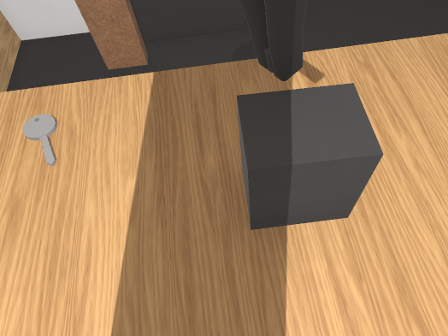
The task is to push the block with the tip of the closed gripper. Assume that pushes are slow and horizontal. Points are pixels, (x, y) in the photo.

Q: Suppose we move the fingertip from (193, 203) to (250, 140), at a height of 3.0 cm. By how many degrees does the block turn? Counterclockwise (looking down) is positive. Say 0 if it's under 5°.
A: -27
